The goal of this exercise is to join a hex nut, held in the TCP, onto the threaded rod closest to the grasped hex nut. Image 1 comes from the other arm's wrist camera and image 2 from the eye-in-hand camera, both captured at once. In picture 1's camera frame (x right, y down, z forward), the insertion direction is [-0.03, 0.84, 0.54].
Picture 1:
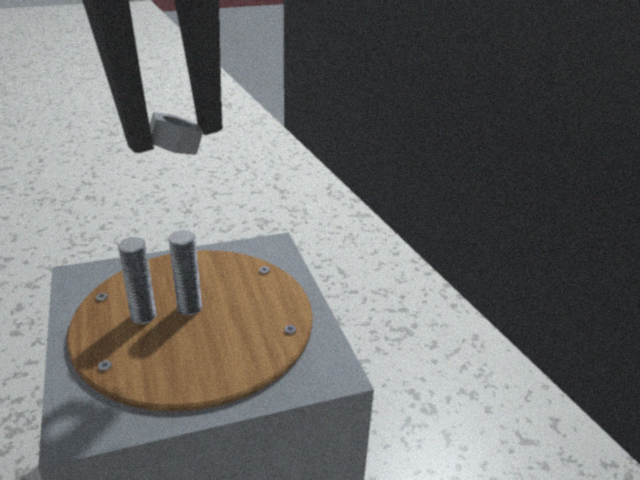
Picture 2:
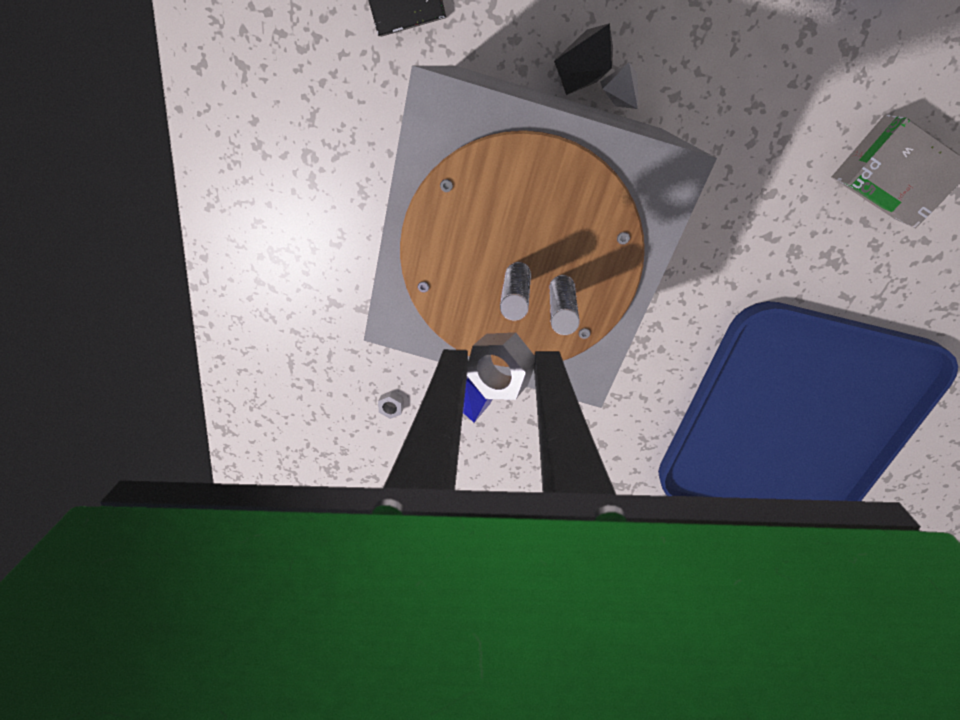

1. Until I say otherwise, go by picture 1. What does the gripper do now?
Swing the hex nut's rear end 21° to the left and 8° nearer to the camera, pivoting on its leading end. Then slide it straight on.
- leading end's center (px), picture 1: [171, 145]
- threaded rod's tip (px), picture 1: [181, 236]
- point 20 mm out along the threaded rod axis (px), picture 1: [176, 188]
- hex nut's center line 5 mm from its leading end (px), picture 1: [175, 131]
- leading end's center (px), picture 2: [507, 359]
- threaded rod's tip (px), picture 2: [514, 307]
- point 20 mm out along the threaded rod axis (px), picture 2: [510, 333]
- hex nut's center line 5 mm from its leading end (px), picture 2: [499, 366]
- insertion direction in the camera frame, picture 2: [0.10, -0.48, 0.87]
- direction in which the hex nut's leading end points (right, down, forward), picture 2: [0.47, -0.43, 0.77]
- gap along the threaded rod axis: 36.7 mm
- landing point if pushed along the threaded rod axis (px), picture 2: [514, 307]
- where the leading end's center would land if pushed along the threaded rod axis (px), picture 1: [181, 236]
